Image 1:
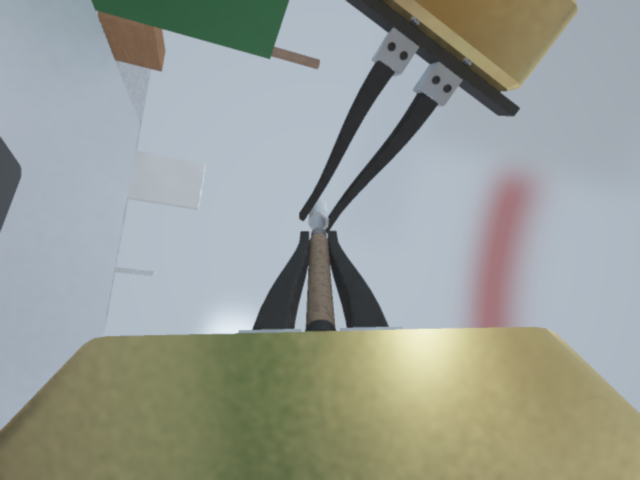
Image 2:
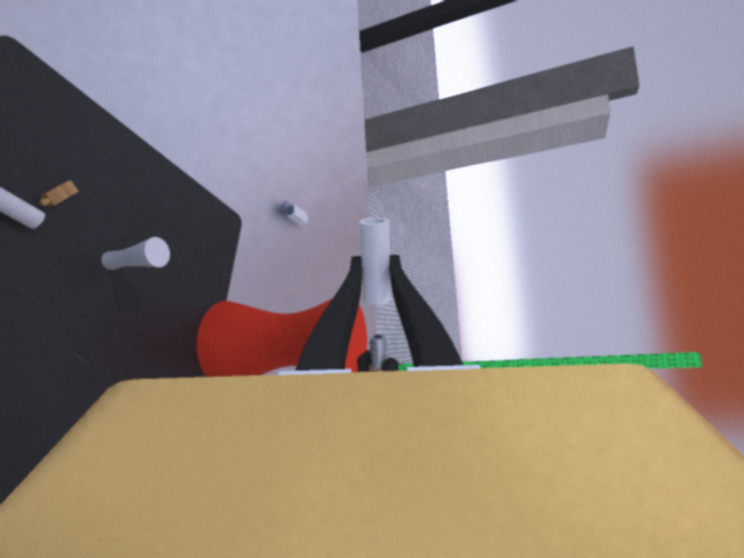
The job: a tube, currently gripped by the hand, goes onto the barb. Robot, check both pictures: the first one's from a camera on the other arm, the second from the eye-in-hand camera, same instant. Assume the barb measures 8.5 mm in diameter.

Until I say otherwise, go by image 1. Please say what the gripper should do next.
It's lined up and straight, so guide it straight on.
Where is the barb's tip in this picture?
(318, 232)
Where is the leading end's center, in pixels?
(318, 222)
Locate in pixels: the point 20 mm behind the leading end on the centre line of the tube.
(318, 213)
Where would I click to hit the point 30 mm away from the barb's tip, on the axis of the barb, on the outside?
(318, 217)
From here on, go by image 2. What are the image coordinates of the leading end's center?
(376, 300)
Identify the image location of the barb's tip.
(378, 336)
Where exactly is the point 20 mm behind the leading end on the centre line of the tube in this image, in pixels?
(375, 258)
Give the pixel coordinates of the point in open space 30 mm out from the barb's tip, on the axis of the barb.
(376, 276)
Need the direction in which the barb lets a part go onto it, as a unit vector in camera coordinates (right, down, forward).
[0.03, 0.93, 0.36]
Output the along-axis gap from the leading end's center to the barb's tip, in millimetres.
19
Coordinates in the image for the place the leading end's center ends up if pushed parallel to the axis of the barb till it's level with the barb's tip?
(378, 337)
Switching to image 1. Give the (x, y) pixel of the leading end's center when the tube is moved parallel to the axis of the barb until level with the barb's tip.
(318, 232)
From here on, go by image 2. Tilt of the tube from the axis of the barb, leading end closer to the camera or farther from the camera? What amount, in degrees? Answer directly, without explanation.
0°
